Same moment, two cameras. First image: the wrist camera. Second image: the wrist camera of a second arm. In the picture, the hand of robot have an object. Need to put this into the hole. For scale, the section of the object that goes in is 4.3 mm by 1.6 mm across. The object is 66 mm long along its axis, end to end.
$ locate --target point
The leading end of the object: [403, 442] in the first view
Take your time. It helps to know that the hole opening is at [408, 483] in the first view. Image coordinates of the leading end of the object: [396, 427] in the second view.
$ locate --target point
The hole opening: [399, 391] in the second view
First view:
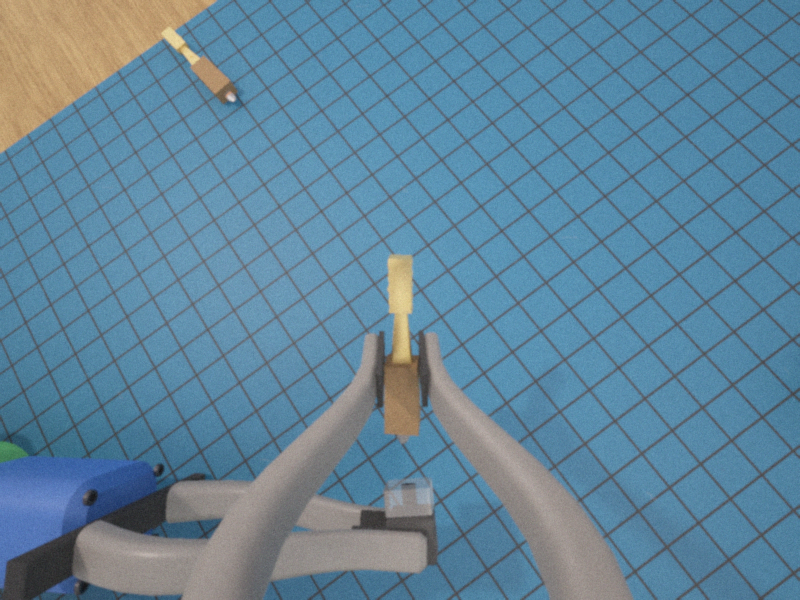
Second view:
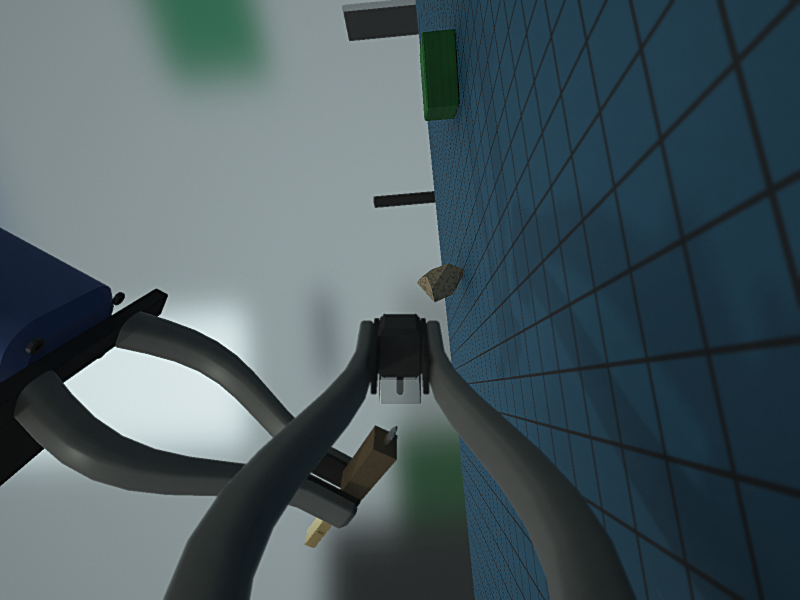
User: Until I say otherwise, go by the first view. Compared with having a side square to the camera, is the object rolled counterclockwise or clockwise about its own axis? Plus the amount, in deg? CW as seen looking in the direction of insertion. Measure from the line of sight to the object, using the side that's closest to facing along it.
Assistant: Can't tell exactly from this view: somewhere between 32° clockwise and 5° counterclockwise. I'd look again from closer, or from another side.

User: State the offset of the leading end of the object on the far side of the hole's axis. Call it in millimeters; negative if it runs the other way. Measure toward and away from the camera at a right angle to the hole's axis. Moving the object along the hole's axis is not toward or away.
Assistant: -1.1

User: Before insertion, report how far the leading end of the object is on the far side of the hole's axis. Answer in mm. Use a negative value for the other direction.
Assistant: -1.1

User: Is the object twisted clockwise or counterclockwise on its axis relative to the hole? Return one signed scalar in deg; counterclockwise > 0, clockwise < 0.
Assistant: -2

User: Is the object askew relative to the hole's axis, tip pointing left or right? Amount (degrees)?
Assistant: 3° left

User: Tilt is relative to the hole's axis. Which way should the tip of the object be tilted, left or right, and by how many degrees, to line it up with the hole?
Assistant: Right, 3 degrees

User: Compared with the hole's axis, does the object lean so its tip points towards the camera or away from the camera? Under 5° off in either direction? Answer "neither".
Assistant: away

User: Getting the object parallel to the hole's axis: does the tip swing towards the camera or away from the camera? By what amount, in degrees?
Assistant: 31° towards
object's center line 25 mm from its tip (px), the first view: [402, 380]
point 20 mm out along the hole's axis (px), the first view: [402, 423]
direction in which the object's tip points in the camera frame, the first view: [0.02, 0.92, 0.40]
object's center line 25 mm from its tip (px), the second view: [360, 474]
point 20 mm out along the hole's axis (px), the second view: [399, 443]
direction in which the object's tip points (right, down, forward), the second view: [0.51, -0.77, -0.39]
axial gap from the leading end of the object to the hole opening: 13.7 mm
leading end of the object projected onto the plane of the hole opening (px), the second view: [396, 391]
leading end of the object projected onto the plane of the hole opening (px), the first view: [407, 484]

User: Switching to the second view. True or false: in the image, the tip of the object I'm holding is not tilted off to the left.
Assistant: True

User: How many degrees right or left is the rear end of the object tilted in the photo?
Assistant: 30° left.
